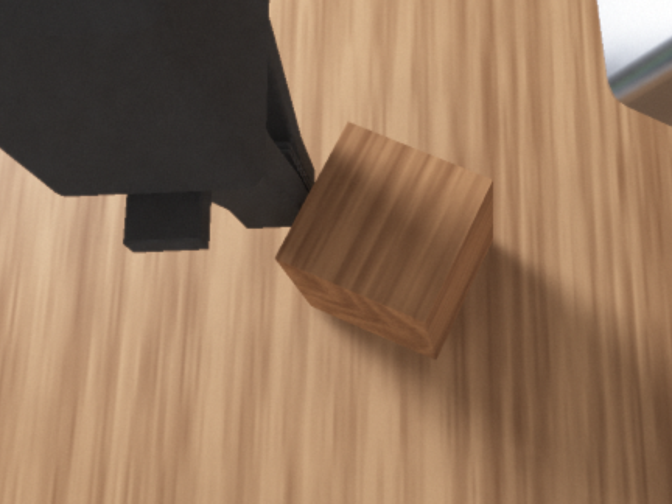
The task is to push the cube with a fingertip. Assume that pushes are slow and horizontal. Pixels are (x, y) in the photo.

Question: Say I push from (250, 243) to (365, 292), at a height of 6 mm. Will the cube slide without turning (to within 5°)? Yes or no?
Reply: No
